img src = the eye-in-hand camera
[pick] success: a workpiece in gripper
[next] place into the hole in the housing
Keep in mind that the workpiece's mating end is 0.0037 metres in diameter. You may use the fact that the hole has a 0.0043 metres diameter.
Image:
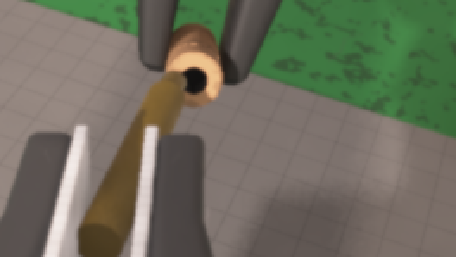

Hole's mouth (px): (193,80)
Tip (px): (174,80)
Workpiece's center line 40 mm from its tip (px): (104,230)
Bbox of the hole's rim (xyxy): [180, 67, 207, 93]
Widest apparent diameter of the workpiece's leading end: 24 px
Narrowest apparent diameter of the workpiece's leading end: 21 px
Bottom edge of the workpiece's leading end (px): (174,91)
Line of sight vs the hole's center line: 14°
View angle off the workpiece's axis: 29°
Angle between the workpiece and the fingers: 10°
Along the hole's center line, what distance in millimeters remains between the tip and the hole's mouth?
Hard to tell from nearly end-on: probably 0 to 4 mm. A look from the side would help.
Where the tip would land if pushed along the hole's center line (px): (174,79)
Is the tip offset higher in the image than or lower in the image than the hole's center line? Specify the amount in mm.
0 mm
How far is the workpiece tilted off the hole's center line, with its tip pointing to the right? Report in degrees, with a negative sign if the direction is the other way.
11
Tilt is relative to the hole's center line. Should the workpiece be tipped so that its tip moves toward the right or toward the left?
Its tip should move toward the left.
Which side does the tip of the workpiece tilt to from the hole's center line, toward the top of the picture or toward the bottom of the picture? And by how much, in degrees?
Up, 12°
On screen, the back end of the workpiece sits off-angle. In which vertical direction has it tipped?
Down
